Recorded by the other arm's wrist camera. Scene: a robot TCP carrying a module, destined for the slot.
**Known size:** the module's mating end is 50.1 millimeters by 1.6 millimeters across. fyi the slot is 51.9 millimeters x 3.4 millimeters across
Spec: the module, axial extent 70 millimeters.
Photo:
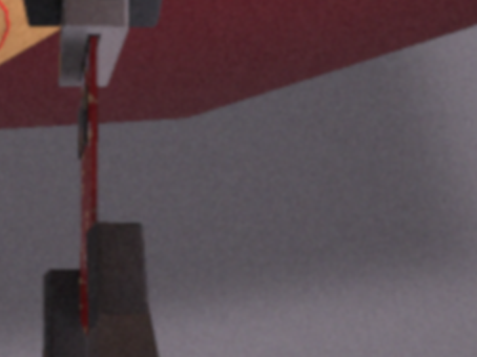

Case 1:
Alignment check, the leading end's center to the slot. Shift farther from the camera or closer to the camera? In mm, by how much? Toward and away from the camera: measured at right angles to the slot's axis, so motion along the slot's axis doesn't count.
Hard to tell from this view: somewhere between 3.0 mm closer and 7.0 mm farther. I'd look again from closer, or from another side.

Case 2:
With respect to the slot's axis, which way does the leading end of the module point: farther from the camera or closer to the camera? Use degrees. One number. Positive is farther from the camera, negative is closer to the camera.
0

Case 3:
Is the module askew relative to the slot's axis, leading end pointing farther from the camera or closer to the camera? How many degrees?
0°

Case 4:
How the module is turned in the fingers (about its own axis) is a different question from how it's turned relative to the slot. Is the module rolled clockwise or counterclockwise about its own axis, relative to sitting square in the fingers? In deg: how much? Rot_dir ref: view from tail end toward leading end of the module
10° counterclockwise

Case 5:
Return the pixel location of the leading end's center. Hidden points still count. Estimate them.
(88, 62)

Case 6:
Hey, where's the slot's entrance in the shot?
(88, 60)

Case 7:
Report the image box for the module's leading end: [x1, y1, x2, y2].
[81, 36, 97, 83]

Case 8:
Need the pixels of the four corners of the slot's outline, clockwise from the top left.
(87, 33), (101, 33), (88, 82), (78, 81)

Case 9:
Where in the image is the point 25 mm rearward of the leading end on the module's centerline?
(88, 152)

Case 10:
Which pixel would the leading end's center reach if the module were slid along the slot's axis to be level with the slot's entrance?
(88, 61)

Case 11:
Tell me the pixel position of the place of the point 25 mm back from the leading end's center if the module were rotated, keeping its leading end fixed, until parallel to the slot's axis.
(87, 152)
